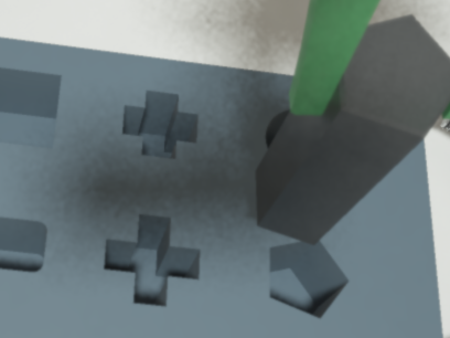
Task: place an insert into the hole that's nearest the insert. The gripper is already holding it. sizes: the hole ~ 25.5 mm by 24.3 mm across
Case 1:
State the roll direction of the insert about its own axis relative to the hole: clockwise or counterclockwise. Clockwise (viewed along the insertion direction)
Counterclockwise

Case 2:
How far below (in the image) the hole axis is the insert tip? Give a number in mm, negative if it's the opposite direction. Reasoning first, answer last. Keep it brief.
Tip at (295, 200), hole at (305, 276)
Gap along the axis ≈ 27.8 mm
Pushed straight in, it lands at (265, 240)
Its miss has a component of 34.4 px toward the top of the picture
Scale that way ≈ 3.15 px/mm
Offset = 34.4 / 3.15 = 10.9 mm
Answer: -10.9

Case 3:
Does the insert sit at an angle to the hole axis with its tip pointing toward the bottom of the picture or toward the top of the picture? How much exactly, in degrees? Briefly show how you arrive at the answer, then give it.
Tip at (295, 200)
50 mm back along its center line: (361, 117)
If it were straight, that would be at (374, 97)
The difference has a component of 20.7 px toward the bottom of the picture
At about 4.23 px/mm, that's 20.7 / 4.23 = 4.9 mm
Its back end leans asin(4.9 / 50) = 6° that way, so its tip points toward the top of the picture
Answer: Up, 6°

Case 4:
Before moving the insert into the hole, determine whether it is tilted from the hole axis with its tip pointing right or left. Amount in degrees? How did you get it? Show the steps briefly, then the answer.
Tip at (295, 200)
50 mm back along its center line: (361, 117)
If it were straight, that would be at (374, 97)
The difference has a component of 15.2 px left
At about 4.68 px/mm, that's 15.2 / 4.68 = 3.2 mm
Its back end leans asin(3.2 / 50) = 4° that way, so its tip points right
Answer: Right, 4°

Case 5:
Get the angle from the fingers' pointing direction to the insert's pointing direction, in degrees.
7°

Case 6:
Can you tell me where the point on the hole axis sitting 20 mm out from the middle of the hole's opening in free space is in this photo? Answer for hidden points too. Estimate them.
(330, 251)

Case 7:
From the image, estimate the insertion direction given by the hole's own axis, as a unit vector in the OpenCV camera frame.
[-0.12, 0.38, 0.92]
